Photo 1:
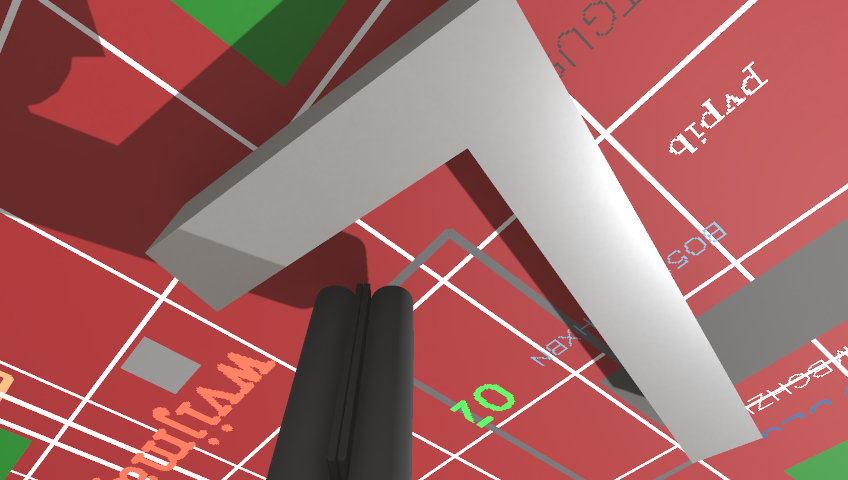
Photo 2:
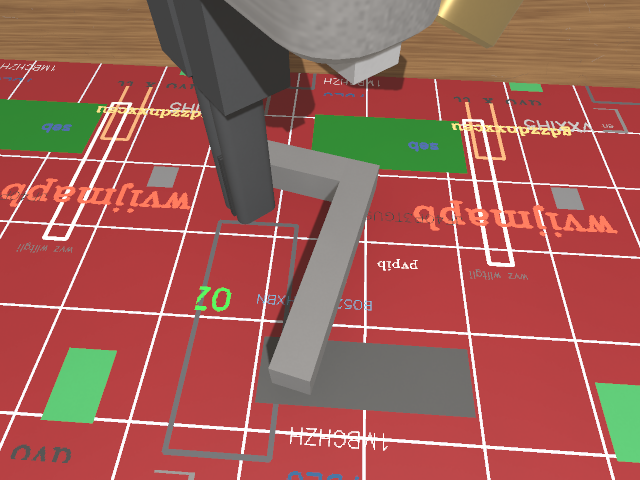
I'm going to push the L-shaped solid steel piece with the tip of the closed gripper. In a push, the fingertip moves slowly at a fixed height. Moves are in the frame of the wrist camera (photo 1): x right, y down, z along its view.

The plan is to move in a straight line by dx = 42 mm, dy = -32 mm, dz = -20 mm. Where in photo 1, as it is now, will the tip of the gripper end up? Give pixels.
(651, 113)

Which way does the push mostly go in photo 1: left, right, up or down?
right

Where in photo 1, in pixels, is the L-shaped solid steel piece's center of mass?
(519, 240)

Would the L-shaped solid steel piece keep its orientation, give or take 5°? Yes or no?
No

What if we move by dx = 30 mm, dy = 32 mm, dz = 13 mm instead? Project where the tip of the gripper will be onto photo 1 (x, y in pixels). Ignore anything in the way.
(519, 469)

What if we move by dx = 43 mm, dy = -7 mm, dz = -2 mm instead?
(611, 282)

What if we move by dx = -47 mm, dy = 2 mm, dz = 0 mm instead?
(104, 332)

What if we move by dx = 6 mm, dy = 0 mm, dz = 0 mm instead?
(400, 321)

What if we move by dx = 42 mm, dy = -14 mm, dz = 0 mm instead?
(603, 242)
